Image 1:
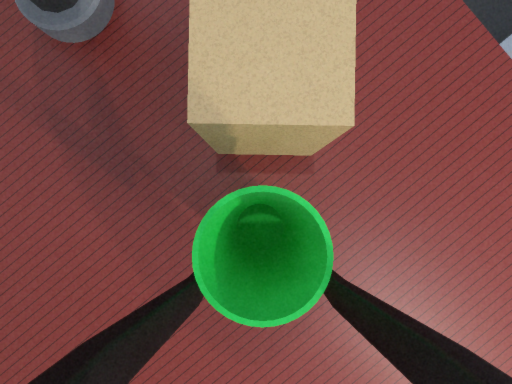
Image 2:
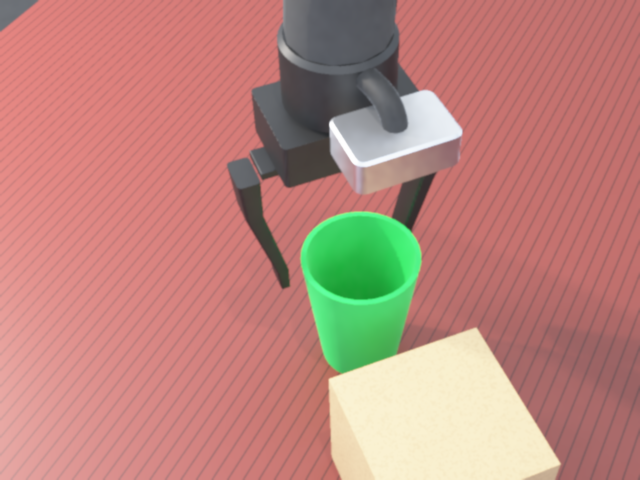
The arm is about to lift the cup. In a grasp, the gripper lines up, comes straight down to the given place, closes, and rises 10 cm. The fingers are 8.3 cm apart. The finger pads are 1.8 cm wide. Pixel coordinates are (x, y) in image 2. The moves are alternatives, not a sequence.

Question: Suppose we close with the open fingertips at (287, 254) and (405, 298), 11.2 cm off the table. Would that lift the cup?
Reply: No

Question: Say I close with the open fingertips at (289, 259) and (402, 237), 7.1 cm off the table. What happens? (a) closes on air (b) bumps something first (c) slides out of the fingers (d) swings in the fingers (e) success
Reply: c
